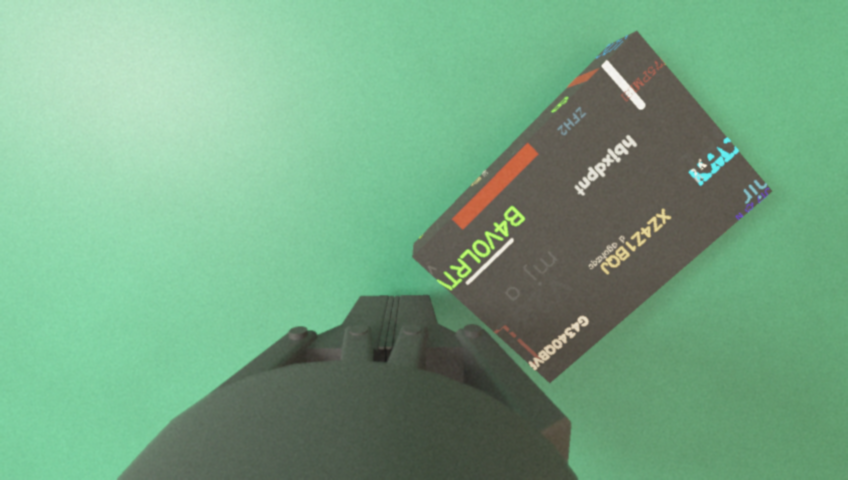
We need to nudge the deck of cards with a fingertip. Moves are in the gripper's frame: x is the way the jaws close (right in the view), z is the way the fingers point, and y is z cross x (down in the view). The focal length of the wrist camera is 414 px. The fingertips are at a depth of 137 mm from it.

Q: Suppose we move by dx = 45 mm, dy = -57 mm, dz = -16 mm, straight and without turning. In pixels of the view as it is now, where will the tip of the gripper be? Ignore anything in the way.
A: (556, 149)

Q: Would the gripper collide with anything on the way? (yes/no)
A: yes
